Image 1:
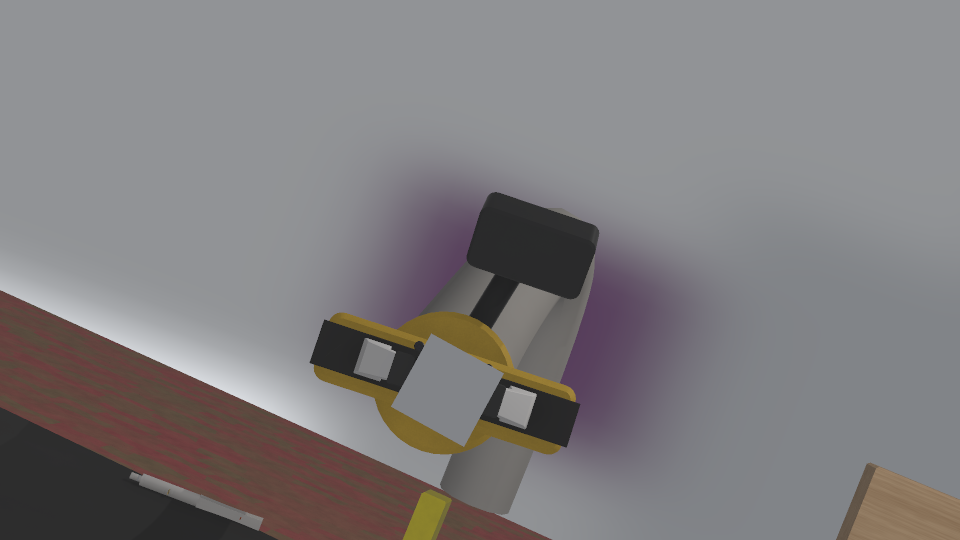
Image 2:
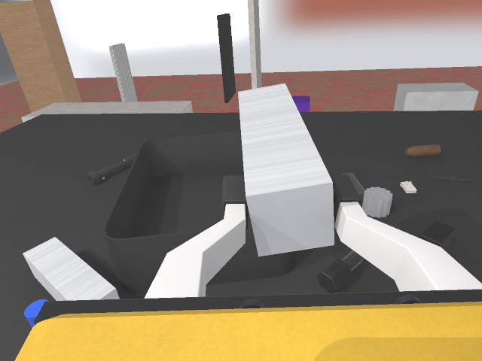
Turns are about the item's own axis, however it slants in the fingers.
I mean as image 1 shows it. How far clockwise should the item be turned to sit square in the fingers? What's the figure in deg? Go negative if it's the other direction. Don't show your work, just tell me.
-11

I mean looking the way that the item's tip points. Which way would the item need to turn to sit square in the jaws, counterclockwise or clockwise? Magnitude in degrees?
11° clockwise

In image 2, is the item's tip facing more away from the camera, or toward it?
away

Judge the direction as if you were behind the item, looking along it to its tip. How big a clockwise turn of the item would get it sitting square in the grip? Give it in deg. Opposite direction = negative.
11
